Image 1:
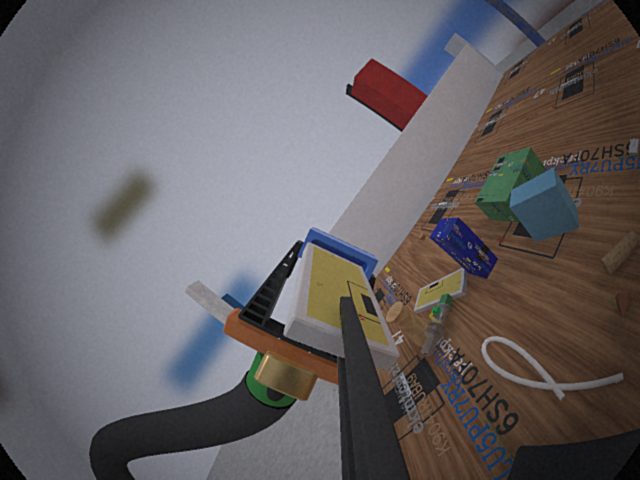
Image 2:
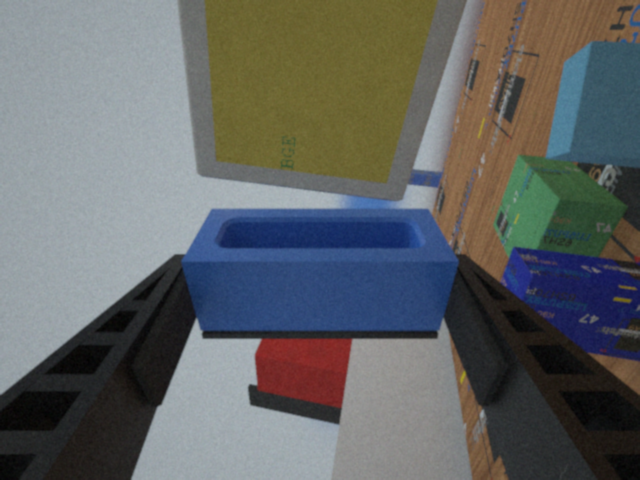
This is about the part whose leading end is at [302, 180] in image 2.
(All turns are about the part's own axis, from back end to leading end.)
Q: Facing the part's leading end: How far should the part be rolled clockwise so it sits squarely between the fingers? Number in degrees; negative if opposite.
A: 24
